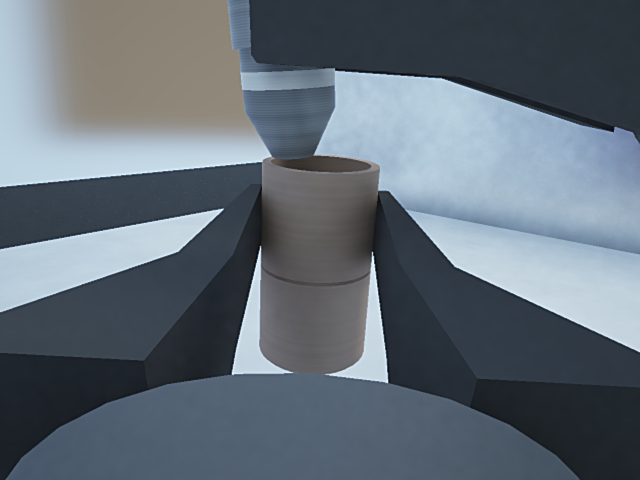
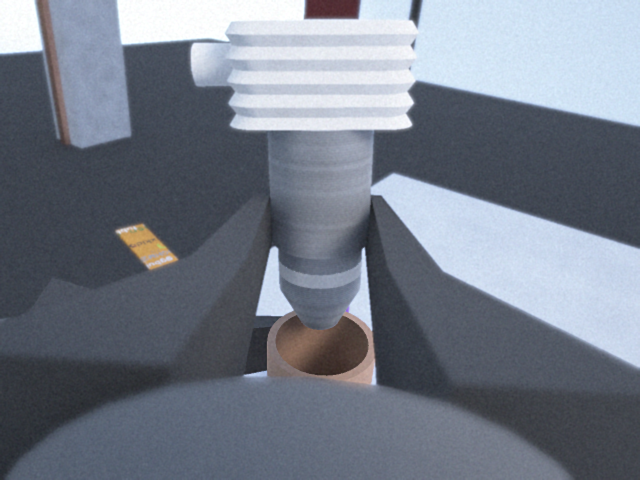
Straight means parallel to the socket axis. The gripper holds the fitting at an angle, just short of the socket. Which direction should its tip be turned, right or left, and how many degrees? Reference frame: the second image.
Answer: Left, 3 degrees
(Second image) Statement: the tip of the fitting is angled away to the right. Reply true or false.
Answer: true
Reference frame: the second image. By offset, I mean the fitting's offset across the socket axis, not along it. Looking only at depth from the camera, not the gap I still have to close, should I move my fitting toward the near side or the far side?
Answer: Toward the near side.
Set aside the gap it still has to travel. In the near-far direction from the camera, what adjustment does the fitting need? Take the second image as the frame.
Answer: Move it nearer the camera.
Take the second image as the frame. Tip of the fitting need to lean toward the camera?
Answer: No
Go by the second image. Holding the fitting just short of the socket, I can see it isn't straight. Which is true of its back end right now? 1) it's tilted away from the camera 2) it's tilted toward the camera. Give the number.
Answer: 1
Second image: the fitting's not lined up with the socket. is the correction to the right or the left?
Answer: to the right
